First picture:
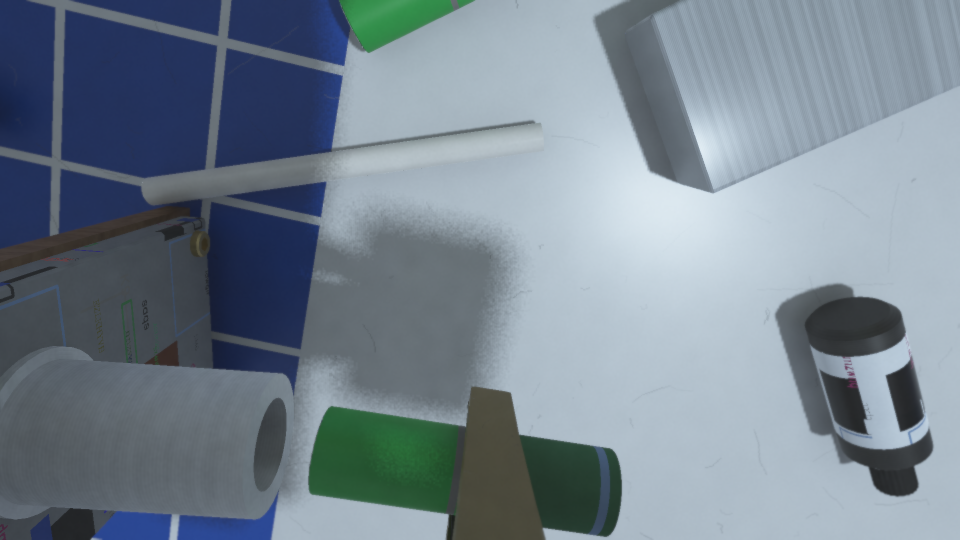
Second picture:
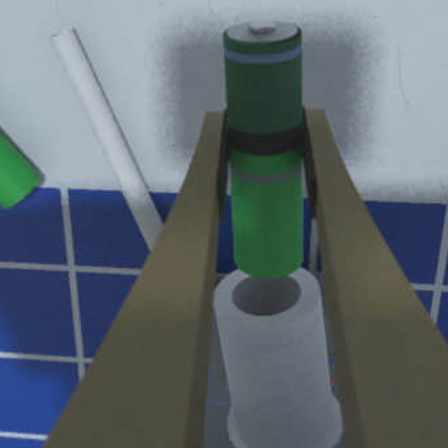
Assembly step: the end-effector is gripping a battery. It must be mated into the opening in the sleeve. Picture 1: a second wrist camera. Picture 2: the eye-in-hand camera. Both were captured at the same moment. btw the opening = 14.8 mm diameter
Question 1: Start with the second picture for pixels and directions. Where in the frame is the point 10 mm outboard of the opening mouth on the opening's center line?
(260, 254)

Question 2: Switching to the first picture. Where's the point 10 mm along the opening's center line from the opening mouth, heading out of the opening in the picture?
(332, 447)

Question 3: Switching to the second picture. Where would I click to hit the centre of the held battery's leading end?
(268, 259)

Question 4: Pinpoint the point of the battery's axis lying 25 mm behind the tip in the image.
(265, 153)

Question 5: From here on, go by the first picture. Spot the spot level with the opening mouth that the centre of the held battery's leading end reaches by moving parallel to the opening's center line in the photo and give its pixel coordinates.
(274, 445)

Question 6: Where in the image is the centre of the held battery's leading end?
(320, 448)

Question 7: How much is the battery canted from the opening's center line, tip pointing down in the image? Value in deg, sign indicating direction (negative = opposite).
-5

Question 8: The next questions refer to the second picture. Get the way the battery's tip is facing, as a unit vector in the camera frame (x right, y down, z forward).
[0.07, 0.91, 0.40]

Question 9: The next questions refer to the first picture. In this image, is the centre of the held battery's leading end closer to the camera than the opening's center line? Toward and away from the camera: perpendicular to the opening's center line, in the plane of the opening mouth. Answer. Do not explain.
No

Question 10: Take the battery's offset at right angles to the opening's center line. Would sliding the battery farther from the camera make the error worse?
Yes

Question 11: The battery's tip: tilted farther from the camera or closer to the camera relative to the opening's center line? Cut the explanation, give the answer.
Closer

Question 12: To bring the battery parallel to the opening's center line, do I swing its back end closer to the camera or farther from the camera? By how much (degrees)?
3° closer

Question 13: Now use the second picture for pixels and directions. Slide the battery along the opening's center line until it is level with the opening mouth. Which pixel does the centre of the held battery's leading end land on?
(272, 288)

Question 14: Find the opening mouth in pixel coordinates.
(266, 293)

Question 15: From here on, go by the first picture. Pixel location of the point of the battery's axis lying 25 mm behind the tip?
(466, 470)

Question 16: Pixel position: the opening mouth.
(271, 443)

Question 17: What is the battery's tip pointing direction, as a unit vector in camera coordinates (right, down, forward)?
[-0.99, -0.16, -0.05]
